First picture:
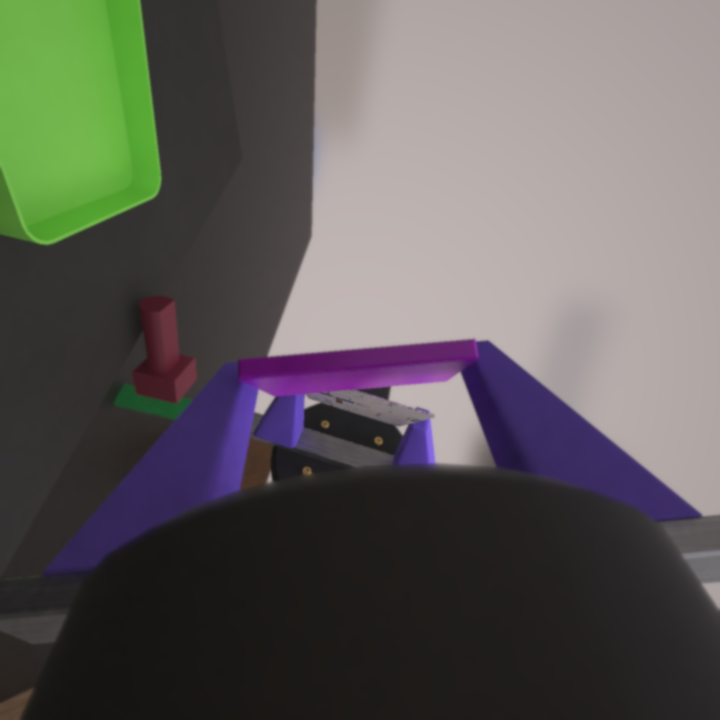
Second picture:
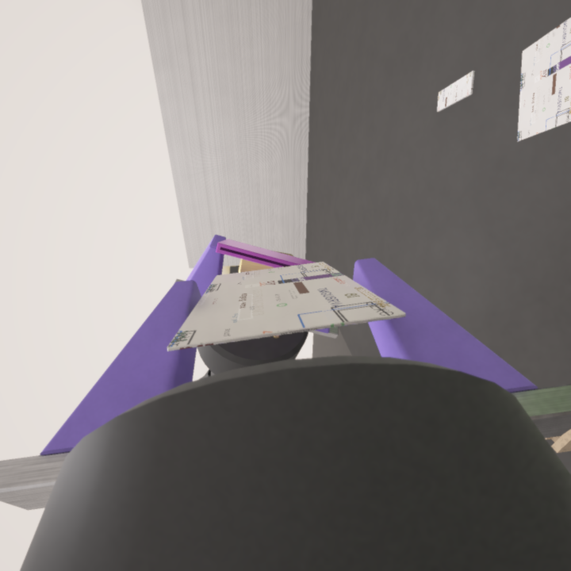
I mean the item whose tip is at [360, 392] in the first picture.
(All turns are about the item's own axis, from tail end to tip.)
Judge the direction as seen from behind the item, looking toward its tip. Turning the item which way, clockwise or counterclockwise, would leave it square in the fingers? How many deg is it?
0°
